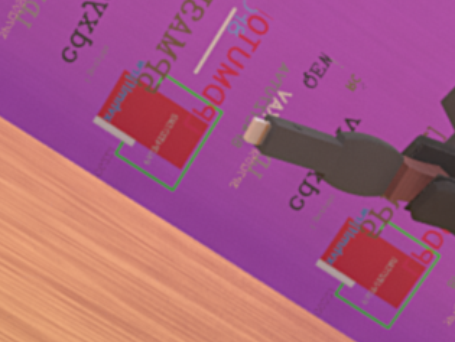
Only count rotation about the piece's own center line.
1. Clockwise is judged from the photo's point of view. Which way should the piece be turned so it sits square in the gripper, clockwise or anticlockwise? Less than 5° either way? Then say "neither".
Clockwise
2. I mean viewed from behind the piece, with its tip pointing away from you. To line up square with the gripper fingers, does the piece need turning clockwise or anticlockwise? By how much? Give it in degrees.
17.0° anticlockwise
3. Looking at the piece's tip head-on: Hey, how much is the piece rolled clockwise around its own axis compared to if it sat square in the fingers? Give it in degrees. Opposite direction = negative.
-17.0
